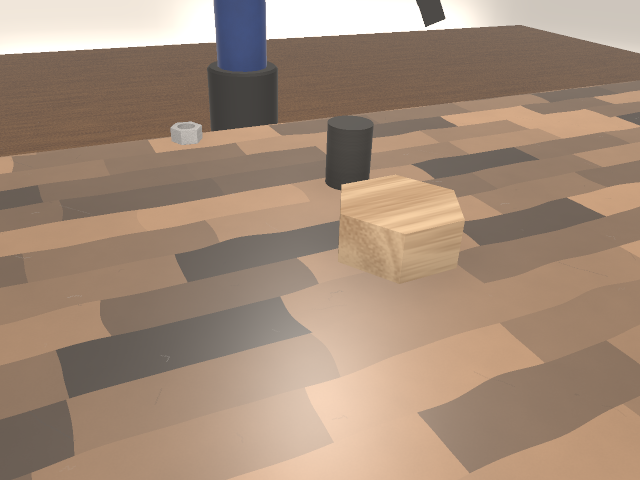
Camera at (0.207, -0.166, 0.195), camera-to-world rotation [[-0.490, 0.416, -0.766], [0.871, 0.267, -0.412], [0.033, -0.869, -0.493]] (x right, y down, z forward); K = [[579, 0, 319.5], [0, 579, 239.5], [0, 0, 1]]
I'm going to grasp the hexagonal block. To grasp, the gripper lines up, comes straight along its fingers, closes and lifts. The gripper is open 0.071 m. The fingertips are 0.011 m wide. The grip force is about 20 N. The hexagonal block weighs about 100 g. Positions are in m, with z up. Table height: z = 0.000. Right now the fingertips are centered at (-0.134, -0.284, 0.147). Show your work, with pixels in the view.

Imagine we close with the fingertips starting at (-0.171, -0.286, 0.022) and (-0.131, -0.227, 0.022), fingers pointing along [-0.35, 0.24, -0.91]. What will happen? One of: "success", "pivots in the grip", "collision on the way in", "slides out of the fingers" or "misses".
Open fingertips: (422, 186) and (487, 229)
Their height above the table: 0.022 m
Way in: clear.
The fingers overlap it by 0.016 m from their tips.
They meet a corner or a slope.
That's too steep for friction to hold.
Answer: slides out of the fingers
